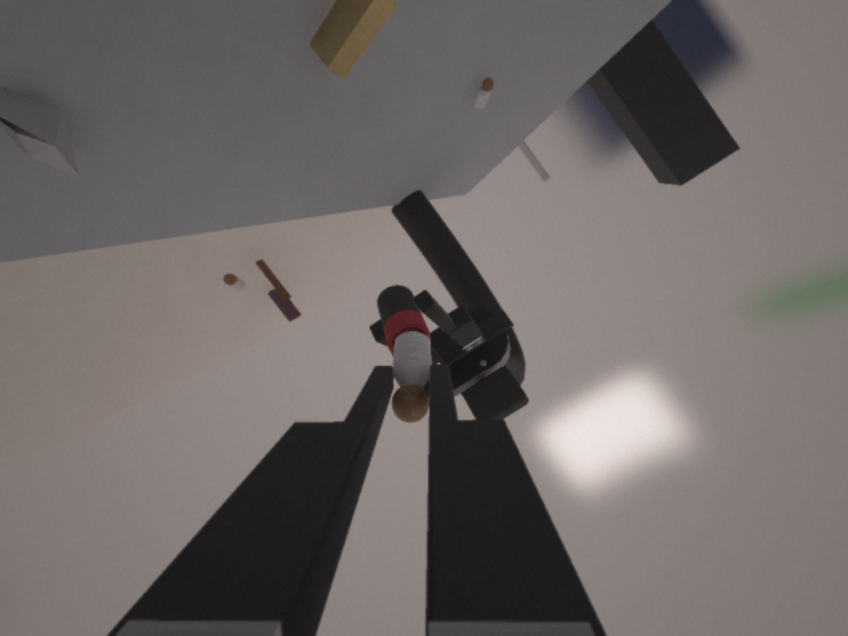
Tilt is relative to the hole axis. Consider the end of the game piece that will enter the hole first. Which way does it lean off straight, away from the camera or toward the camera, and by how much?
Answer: Toward the camera, 5°
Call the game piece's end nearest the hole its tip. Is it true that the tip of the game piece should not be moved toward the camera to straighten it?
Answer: Yes
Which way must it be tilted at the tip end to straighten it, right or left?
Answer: left
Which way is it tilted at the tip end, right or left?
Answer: right
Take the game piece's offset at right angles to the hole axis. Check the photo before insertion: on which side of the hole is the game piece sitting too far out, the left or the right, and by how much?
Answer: The right, 1.1 mm
